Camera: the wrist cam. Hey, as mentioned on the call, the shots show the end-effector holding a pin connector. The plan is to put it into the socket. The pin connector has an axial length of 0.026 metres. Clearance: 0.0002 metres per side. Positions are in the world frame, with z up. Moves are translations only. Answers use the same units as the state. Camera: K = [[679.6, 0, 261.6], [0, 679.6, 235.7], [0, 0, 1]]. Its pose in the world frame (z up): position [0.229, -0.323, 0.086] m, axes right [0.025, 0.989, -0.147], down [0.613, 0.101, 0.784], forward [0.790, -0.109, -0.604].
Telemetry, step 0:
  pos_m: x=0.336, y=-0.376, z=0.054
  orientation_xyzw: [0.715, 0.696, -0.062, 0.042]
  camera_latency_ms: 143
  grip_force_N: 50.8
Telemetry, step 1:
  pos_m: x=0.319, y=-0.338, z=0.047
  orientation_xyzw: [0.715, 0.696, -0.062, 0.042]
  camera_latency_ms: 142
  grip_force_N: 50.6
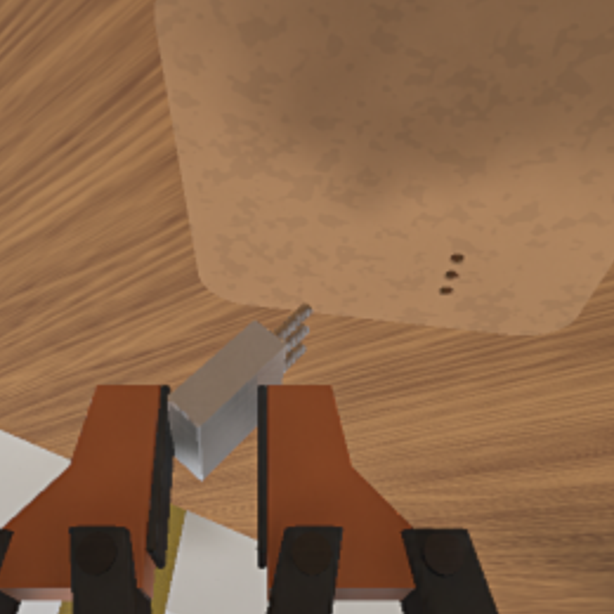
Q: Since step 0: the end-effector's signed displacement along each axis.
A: x=-0.017, y=0.038, z=-0.007
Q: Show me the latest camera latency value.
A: 142 ms
